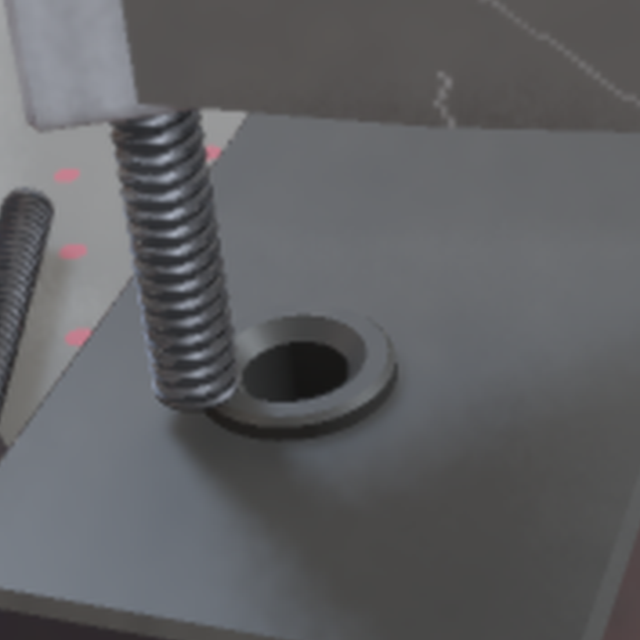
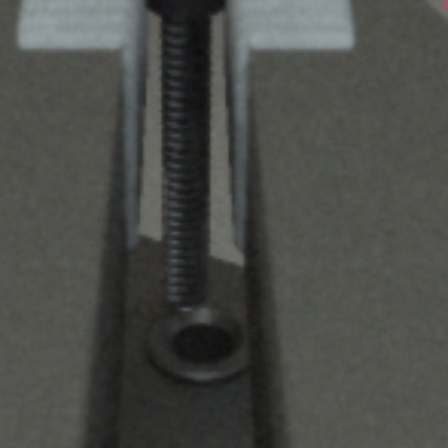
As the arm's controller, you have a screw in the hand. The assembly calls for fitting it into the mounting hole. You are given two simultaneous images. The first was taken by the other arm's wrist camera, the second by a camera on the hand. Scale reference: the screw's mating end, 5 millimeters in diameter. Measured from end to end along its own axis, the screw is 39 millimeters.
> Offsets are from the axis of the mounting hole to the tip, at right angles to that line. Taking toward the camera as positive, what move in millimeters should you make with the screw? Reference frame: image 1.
-2 mm

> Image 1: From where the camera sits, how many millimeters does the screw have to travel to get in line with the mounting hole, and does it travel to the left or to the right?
6 mm, to the right
